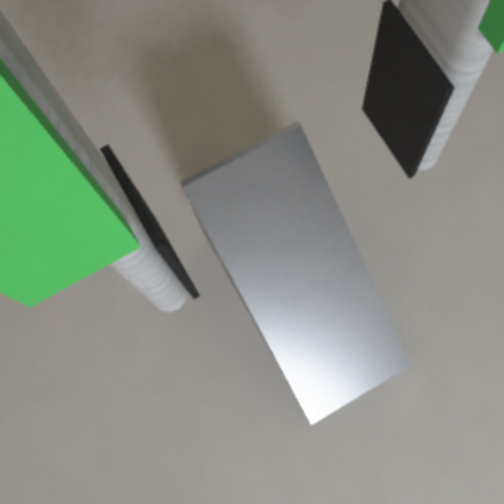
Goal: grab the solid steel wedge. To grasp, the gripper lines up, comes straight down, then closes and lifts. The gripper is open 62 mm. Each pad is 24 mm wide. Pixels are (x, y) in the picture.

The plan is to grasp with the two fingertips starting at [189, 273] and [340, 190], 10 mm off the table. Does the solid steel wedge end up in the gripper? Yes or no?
Yes
